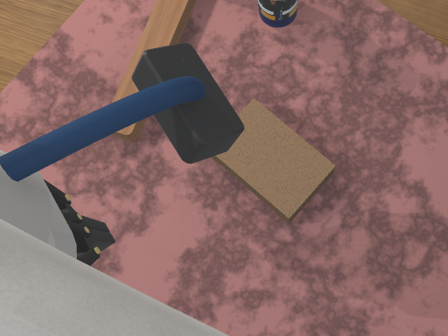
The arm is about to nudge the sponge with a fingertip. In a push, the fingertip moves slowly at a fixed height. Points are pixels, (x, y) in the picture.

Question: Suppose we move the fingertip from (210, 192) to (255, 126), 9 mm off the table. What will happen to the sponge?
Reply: It slides, and turns clockwise by about 45° (seen from above).
